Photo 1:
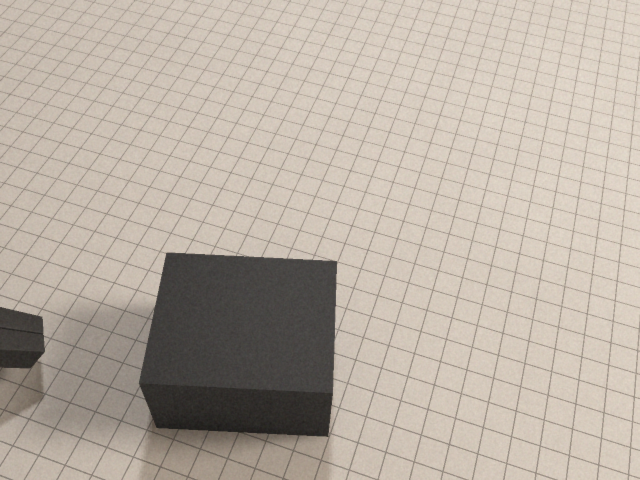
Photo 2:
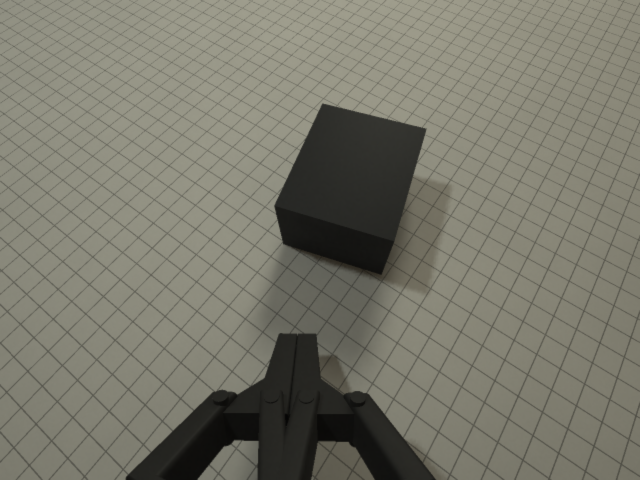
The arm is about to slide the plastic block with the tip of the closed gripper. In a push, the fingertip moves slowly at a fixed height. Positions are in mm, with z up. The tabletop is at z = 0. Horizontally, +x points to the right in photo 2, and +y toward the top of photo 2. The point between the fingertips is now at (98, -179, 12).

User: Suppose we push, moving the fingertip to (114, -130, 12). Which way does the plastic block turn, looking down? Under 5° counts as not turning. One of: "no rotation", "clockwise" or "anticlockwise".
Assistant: no rotation

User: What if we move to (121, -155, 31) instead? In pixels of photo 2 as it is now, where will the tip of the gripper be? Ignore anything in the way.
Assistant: (358, 269)
